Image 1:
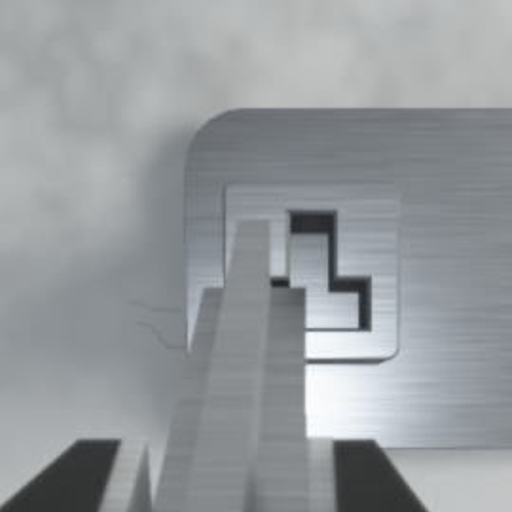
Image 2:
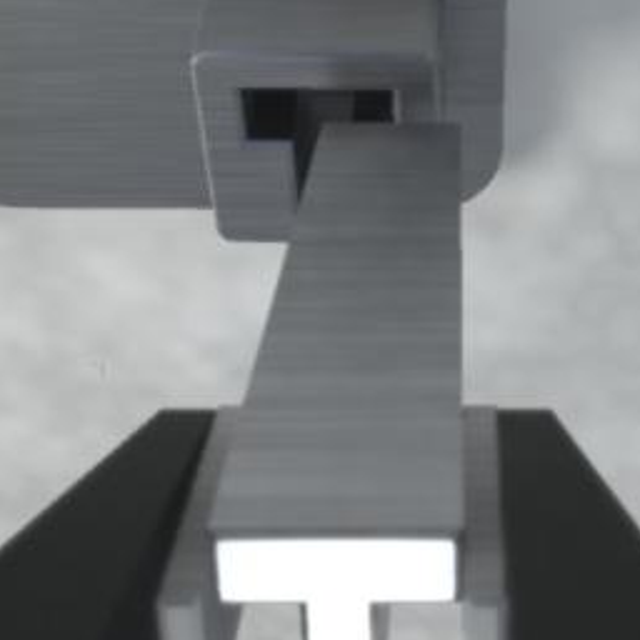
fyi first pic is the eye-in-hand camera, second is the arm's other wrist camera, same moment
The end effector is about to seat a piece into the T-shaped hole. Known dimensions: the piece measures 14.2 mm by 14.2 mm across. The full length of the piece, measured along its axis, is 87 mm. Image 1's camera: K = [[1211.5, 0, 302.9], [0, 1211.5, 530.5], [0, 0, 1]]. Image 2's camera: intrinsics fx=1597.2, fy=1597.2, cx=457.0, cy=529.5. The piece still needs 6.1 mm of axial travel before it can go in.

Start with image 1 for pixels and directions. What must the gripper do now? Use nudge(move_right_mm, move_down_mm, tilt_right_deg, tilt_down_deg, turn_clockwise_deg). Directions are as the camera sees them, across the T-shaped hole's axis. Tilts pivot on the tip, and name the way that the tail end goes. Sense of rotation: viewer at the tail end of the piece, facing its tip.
nudge(8.0, -0.6, 1, -23, 0)
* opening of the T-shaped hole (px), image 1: [311, 271]
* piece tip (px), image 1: [254, 270]
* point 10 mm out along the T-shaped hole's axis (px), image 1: [313, 263]
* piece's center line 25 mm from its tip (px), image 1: [247, 331]
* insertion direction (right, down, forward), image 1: [-0.01, -0.11, 0.99]
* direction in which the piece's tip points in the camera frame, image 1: [0.00, -0.48, 0.88]
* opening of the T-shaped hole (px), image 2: [321, 155]
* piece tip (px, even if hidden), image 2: [393, 188]
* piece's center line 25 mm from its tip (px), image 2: [383, 269]
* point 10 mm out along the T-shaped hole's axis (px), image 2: [314, 216]
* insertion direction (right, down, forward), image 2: [0.01, -0.78, 0.62]
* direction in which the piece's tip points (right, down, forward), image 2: [0.00, -0.48, 0.88]
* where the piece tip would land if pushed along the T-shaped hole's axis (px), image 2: [395, 151]
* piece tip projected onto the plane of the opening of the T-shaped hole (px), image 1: [255, 275]
